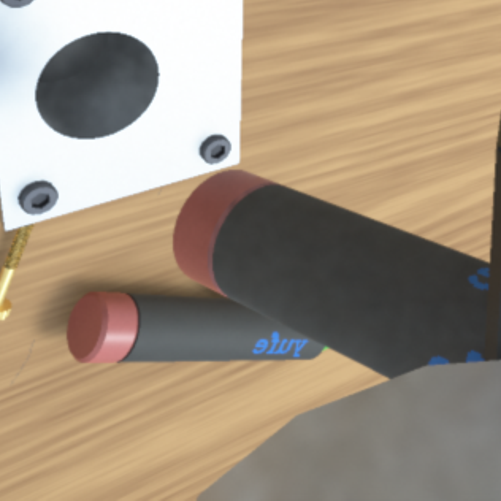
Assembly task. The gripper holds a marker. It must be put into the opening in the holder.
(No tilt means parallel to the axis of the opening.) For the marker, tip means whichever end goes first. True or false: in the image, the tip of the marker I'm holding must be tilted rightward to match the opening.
True
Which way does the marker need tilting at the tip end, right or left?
Right
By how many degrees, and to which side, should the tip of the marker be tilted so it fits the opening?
16° to the right
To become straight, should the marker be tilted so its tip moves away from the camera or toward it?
It should be tilted so its tip moves toward the camera.
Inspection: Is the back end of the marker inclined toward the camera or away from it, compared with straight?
The back end is inclined 5° toward the camera.
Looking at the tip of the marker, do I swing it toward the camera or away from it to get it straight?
Toward
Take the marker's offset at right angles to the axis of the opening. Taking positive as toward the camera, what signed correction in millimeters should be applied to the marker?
+3.6 mm
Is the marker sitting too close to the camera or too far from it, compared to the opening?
Too far
